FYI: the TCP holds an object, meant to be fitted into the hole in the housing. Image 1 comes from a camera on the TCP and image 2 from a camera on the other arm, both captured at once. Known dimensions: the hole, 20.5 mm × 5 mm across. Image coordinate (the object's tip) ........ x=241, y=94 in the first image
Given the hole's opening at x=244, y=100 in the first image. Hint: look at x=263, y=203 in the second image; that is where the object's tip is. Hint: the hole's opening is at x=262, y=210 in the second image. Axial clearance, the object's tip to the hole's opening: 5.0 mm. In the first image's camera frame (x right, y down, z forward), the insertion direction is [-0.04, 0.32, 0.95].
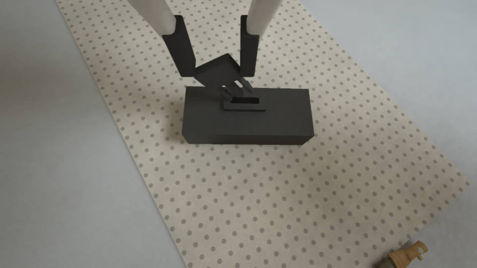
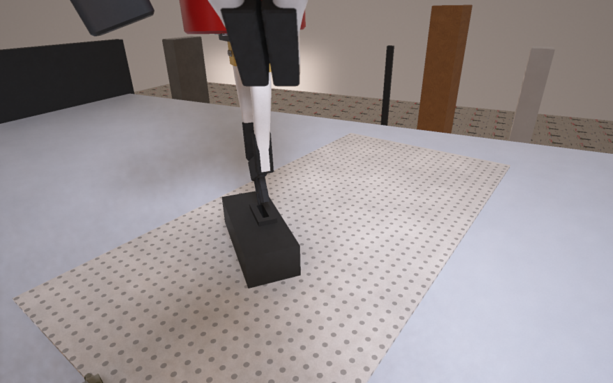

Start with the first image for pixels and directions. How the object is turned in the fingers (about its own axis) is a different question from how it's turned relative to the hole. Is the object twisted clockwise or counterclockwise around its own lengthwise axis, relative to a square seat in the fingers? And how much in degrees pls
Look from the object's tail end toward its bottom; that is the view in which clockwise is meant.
4° counterclockwise
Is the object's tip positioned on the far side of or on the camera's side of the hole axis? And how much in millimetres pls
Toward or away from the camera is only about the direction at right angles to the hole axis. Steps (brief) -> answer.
The first image: bottom at x=241, y=94, hole at x=244, y=100
The second image: bottom at x=263, y=203, hole at x=262, y=210
Let g be the gap along the axis, d the offset away from the first image's camera, and s the offset to the right in the first image
s ≈ -3.1 mm
In the first image it looks 3.6 mm out along the axis: 0.47 g + 0.88 d + 0.02 s = 3.6
In the second image it looks 5.9 mm out along the axis: 0.87 g + 0.05 d - 0.49 s = 5.9
Solving: g = 4.9 mm, d = 1.5 mm
So: 1.5 mm to the far side
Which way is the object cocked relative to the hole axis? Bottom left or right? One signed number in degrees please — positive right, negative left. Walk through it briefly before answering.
Bottom at x=241, y=94
30 mm back along its center line: x=215, y=70
If it were straight, that would be at x=244, y=66
The difference has a component of 28.2 px left
At about 1.8 px/mm, that's 28.2 / 1.8 = 15.7 mm
Its tail end leans asin(15.7 / 30) = 32° that way, so its bottom points right
So: +32
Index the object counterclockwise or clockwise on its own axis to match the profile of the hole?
Clockwise
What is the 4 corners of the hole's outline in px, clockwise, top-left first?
x=230, y=96, x=259, y=97, x=259, y=103, x=230, y=103
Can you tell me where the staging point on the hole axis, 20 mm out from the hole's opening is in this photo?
x=247, y=84
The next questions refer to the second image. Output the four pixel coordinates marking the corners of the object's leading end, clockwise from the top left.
x=258, y=204, x=263, y=202, x=269, y=201, x=263, y=203
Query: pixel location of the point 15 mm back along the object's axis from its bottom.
x=260, y=183
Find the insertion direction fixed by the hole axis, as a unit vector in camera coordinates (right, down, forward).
[0.01, 0.89, 0.45]
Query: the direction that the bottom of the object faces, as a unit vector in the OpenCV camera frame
[0.19, 0.98, -0.06]
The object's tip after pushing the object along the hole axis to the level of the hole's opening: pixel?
x=264, y=208
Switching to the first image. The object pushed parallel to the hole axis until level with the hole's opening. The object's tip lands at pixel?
x=240, y=97
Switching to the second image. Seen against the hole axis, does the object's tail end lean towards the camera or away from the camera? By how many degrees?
31° away
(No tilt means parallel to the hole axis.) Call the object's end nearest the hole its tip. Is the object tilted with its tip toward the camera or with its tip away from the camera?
It's tilted 31° with its tip toward the camera.
